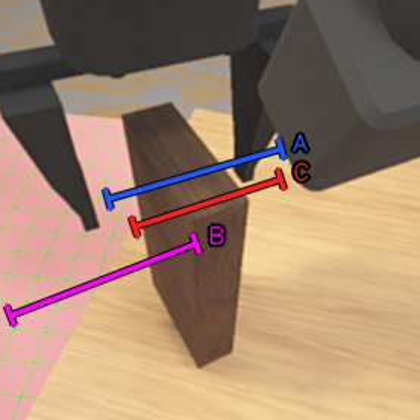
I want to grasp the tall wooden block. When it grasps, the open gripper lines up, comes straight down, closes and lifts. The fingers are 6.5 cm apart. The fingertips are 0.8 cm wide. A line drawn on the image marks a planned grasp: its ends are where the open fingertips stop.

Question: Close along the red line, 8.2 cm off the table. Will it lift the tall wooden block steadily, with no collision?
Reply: Yes
